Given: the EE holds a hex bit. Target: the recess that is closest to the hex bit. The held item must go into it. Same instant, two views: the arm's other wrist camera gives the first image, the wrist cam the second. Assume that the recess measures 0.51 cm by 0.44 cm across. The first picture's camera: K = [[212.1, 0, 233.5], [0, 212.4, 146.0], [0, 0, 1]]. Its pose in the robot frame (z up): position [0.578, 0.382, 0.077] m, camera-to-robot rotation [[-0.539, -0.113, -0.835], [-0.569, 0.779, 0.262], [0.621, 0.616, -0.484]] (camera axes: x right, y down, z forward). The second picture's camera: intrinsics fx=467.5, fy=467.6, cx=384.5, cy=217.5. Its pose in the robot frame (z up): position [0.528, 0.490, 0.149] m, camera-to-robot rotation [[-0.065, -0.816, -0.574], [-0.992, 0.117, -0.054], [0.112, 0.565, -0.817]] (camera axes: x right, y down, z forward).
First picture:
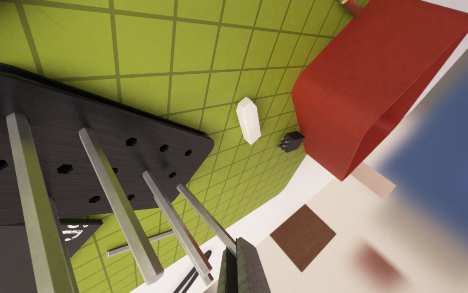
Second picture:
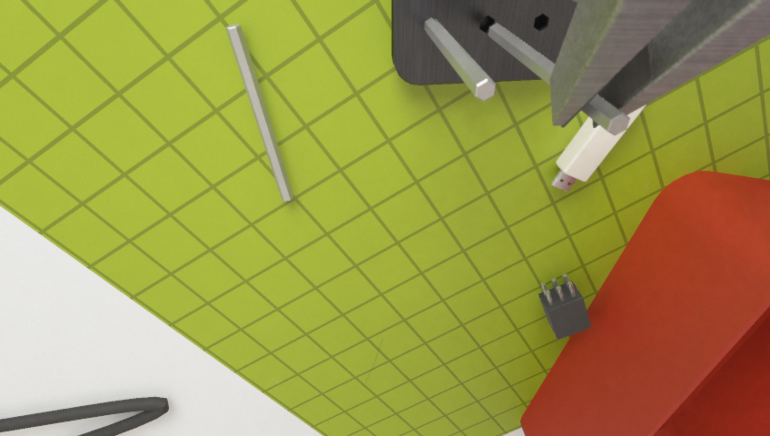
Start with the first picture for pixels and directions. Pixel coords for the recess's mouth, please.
[172, 175]

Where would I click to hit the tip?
[179, 185]

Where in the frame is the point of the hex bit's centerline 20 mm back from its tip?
[201, 211]

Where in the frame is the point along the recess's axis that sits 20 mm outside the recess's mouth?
[190, 201]

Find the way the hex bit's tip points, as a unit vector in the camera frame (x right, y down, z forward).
[-0.69, -0.56, 0.46]

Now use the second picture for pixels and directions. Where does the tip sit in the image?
[495, 31]

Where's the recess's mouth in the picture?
[487, 24]

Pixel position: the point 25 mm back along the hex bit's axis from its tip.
[534, 60]

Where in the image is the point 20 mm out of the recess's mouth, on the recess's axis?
[509, 41]

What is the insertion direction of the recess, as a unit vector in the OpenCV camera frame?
[-0.11, -0.57, 0.82]

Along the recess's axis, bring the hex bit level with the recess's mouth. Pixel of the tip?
[486, 24]

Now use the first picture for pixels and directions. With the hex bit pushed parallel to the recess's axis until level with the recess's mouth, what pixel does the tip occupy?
[172, 175]

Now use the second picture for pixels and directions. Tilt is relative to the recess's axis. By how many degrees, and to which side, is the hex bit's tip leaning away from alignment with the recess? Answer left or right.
4 degrees, left

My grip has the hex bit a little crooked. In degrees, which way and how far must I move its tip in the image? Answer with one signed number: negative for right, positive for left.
-4°

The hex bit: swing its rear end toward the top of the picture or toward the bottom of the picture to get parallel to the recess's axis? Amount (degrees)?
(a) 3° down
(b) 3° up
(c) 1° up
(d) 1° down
b

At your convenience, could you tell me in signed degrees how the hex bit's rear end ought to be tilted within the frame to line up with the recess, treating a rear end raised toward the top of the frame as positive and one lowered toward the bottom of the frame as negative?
+3°
